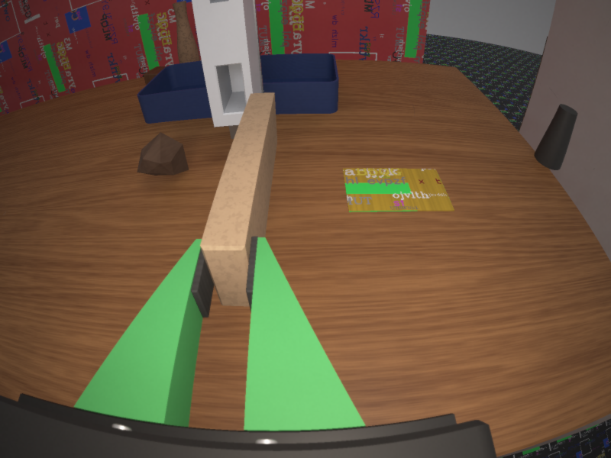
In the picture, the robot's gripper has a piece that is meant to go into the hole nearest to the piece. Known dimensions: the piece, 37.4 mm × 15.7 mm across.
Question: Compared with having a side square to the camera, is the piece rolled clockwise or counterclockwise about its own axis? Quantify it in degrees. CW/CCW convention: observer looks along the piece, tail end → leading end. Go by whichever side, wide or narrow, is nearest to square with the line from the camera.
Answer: Counterclockwise, 15.8°

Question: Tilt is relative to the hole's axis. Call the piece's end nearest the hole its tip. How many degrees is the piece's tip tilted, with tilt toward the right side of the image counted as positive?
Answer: 1.9°

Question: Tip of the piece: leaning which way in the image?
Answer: Right

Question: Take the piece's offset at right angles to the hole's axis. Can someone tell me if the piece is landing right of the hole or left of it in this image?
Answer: It's landing right of it.

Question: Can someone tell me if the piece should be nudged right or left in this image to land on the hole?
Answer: It should be nudged left.

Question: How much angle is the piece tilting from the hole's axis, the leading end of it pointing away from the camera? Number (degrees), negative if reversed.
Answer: 1.0

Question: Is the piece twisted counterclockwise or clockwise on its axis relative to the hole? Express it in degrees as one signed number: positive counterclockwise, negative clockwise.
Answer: -1.3
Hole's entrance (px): [231, 89]
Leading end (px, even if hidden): [264, 117]
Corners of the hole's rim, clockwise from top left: [215, 66], [240, 64], [246, 111], [223, 113]
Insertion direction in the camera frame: [-0.02, -0.73, 0.68]
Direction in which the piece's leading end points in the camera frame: [0.00, -0.71, 0.71]
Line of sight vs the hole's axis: 24.8°
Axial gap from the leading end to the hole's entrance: 35.7 mm
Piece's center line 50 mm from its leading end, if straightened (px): [258, 159]
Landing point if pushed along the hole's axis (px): [268, 96]
